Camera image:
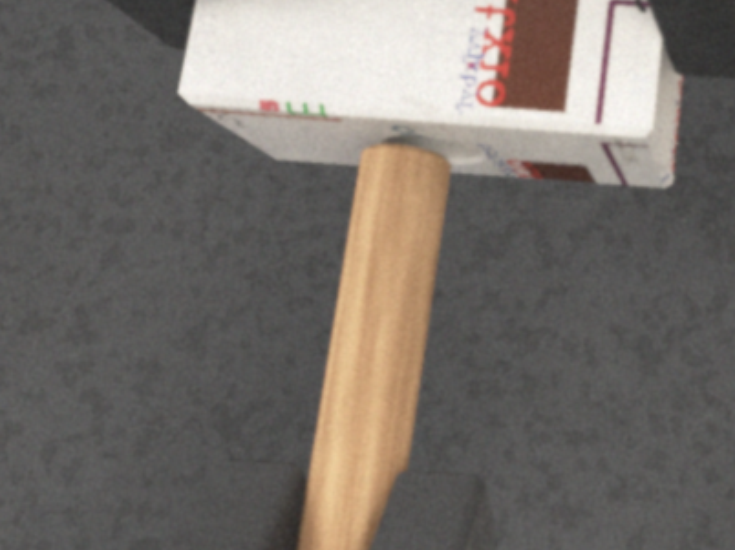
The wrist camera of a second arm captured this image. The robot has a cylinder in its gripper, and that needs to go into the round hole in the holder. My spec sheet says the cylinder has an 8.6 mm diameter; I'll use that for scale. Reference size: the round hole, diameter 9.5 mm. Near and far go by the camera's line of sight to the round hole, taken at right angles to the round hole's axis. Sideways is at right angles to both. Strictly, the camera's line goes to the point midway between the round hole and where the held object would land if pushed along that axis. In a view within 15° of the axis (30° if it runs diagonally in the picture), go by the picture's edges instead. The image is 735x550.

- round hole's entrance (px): (434, 150)
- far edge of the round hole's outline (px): (432, 160)
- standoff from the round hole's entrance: 1.4 mm
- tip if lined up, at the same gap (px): (432, 163)
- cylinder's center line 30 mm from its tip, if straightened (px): (362, 456)
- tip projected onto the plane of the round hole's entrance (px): (409, 141)
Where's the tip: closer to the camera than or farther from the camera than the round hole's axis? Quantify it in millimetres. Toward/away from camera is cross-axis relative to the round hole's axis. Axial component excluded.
closer, 2.0 mm
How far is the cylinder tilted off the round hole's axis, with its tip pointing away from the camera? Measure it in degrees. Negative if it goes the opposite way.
0
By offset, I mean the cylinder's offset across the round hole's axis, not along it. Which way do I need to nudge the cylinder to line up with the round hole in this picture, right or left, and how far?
Right, 2.5 mm
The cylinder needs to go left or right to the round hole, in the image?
Right
